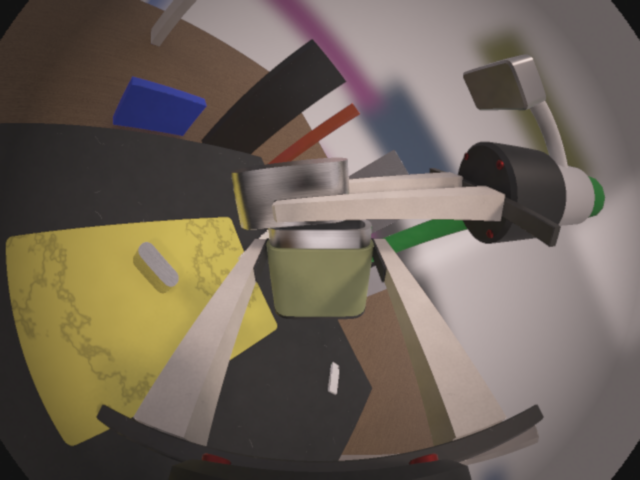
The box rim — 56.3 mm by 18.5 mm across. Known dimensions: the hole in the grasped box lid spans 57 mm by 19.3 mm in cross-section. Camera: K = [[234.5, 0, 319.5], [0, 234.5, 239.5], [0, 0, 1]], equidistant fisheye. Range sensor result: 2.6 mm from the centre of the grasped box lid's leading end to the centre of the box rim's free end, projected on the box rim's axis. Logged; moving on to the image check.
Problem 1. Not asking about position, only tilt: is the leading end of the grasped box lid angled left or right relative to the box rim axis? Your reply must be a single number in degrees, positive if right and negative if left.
4.7
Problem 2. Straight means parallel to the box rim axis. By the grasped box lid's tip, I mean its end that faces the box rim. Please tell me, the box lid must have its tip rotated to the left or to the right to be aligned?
To the left.
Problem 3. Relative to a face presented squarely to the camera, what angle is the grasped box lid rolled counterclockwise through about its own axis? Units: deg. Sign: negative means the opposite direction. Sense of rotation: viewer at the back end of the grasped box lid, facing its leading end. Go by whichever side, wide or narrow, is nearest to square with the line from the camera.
-8.3
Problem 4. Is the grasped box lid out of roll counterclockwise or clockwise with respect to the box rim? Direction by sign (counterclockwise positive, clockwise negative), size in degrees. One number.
0.0
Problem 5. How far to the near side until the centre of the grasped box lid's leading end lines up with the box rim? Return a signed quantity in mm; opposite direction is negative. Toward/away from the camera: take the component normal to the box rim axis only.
1
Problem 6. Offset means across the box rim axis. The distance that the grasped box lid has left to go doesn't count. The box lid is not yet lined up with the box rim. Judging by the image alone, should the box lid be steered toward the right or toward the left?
Toward the right
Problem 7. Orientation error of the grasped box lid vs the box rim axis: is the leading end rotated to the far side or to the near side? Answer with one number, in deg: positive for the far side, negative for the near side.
-0.9
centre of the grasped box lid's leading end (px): [294, 218]
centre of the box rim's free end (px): [320, 223]
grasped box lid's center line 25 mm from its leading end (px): [288, 172]
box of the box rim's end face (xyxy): [268, 217, 371, 230]
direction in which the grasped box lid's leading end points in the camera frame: [0.08, 0.90, 0.43]
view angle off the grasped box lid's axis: 70.6°
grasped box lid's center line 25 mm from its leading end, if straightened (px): [292, 172]
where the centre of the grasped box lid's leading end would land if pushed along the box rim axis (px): [294, 223]
